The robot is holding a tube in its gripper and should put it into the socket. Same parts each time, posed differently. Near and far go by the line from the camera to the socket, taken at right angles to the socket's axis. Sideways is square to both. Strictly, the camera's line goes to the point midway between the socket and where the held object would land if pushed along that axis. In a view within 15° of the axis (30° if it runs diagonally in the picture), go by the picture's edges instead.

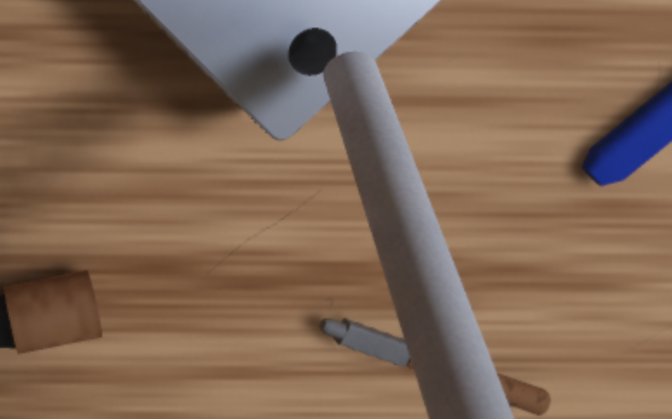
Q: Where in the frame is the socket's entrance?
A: (312, 51)
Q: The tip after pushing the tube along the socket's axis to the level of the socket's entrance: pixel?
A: (321, 55)

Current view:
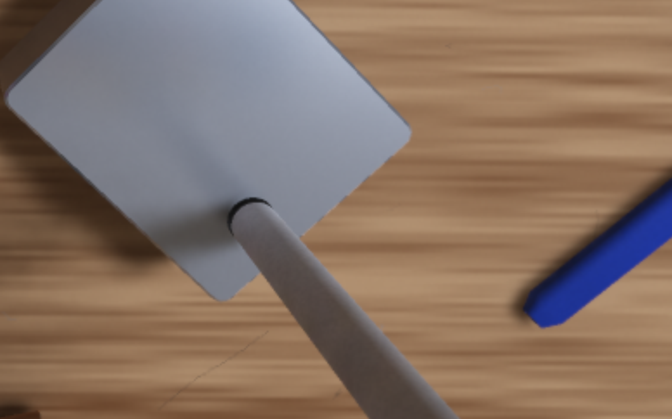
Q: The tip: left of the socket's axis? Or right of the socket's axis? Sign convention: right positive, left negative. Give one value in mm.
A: 0.0
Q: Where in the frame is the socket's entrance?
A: (251, 219)
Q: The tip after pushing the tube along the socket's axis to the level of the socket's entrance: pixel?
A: (251, 219)

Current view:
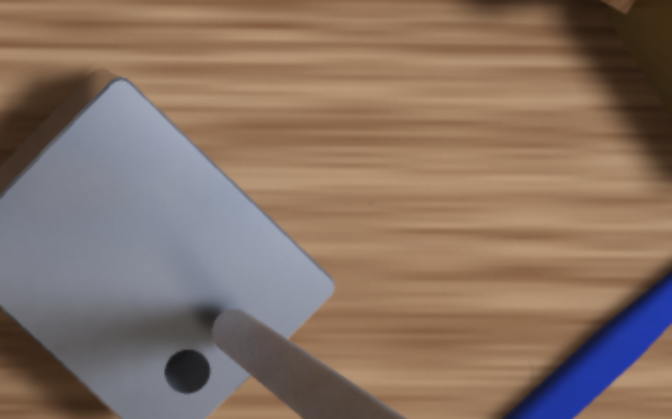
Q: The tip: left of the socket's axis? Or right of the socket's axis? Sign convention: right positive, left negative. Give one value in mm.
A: 7.7
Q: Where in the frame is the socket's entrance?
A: (187, 371)
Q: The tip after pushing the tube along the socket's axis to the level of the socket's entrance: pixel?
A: (226, 321)

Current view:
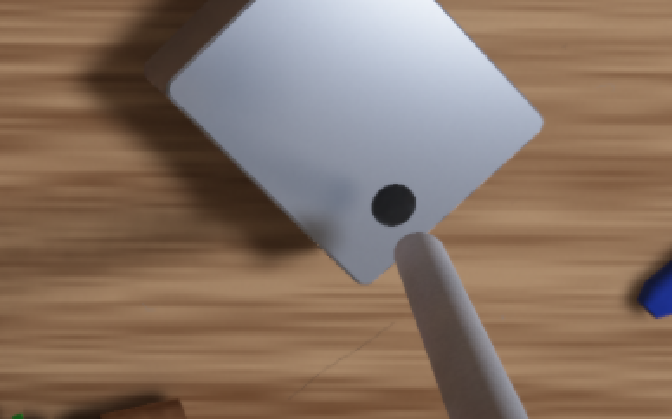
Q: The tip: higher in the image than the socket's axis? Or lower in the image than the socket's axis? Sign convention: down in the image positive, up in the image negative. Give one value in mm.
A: 5.0
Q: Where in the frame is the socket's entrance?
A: (393, 205)
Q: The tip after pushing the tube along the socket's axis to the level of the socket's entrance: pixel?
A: (376, 222)

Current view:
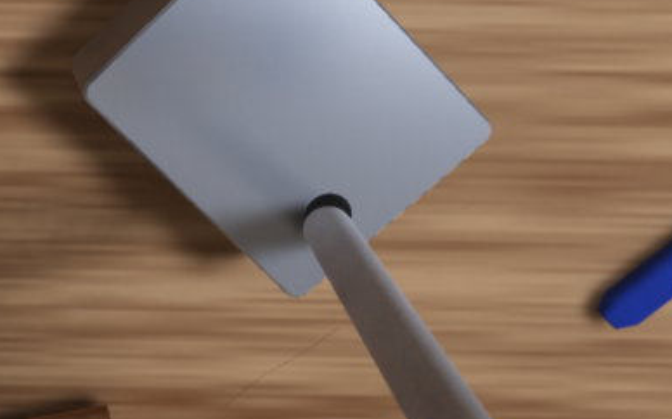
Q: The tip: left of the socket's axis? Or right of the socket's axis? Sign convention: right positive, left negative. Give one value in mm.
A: -1.8
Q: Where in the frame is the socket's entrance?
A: (327, 215)
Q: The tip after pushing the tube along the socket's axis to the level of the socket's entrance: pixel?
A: (321, 222)

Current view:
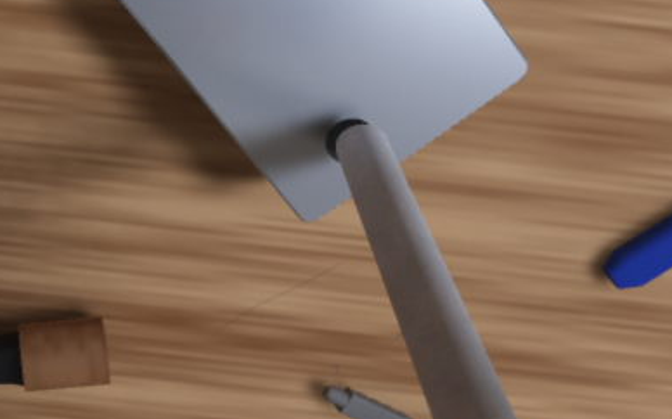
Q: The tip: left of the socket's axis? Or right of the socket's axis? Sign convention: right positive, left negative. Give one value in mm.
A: -0.2
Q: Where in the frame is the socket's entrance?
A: (350, 141)
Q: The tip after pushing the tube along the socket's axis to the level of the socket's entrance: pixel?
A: (350, 134)

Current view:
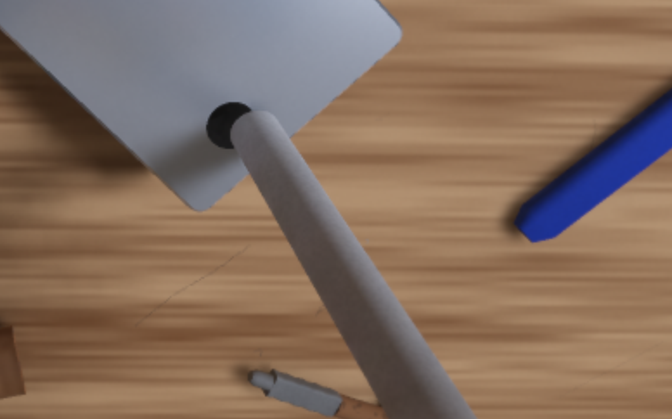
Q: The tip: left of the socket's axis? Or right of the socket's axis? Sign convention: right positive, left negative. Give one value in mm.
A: 4.2
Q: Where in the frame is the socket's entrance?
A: (231, 125)
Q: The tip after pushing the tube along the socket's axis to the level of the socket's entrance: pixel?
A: (252, 129)

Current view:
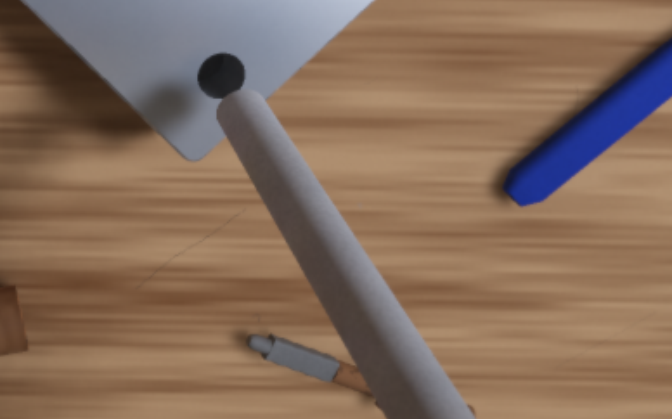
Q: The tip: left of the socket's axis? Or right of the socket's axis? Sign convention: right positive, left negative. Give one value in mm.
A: -0.1
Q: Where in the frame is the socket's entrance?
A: (221, 76)
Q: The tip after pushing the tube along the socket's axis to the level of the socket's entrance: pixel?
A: (219, 90)
